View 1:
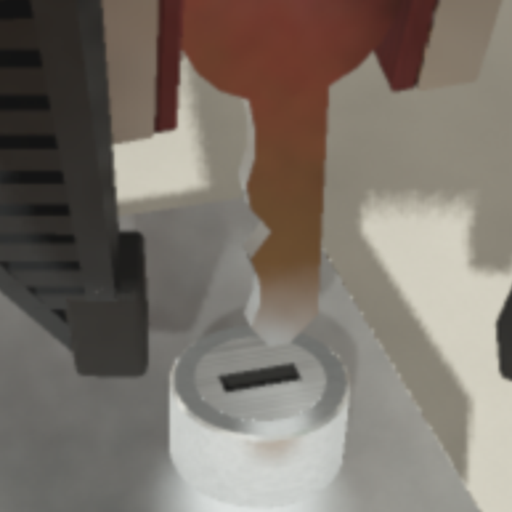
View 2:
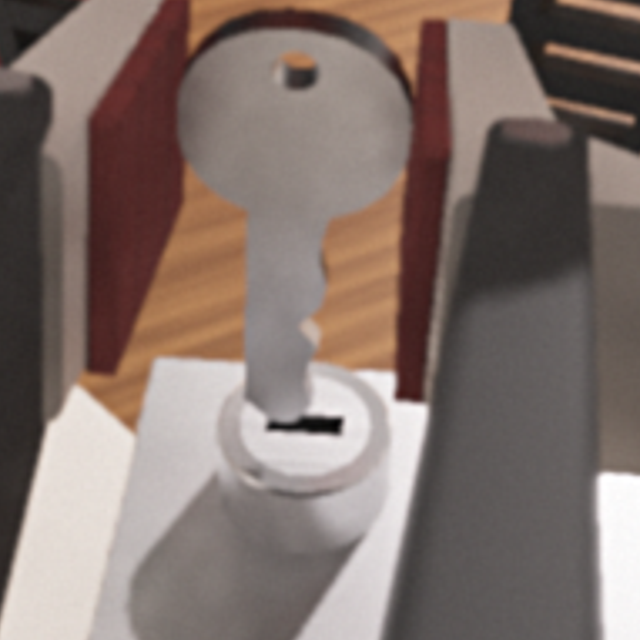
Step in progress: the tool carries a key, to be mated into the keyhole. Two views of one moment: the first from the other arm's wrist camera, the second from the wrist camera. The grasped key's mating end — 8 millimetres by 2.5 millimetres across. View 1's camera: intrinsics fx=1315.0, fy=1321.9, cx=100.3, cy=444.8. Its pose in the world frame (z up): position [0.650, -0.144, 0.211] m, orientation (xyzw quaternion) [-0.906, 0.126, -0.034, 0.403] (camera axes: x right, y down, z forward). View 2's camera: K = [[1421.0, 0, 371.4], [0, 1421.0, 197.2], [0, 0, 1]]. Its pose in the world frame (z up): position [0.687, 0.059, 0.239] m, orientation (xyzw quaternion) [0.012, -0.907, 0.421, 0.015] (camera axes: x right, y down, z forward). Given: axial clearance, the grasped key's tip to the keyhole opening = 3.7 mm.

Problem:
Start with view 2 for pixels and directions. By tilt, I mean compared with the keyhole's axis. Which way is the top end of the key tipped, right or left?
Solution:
It's tipped right.
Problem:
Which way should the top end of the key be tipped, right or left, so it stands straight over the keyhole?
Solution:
It should be tipped left.
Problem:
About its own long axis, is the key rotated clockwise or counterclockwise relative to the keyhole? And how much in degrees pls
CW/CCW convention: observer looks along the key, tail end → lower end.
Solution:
0.0 degrees
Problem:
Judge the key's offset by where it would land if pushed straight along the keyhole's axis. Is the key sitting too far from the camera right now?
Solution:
No
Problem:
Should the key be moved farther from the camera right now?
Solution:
Yes
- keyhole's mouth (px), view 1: (259, 377)
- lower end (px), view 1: (276, 336)
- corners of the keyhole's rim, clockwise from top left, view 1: (217, 375), (293, 362), (302, 380), (225, 393)
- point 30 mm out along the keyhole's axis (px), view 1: (273, 122)
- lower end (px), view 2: (282, 412)
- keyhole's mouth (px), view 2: (305, 424)
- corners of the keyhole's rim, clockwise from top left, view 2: (267, 411), (345, 416), (343, 437), (264, 432)
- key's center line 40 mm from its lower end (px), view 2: (296, 108)
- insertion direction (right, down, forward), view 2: [-0.04, 0.76, 0.64]
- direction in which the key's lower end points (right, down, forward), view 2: [-0.07, 0.76, 0.64]
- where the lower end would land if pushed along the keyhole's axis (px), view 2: (282, 435)
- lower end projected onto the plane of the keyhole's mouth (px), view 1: (275, 364)
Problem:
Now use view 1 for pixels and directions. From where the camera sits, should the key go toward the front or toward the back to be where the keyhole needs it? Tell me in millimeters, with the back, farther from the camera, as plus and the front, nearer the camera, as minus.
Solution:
-2 mm
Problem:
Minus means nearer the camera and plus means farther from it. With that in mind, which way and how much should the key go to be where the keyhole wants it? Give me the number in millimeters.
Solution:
-2 mm
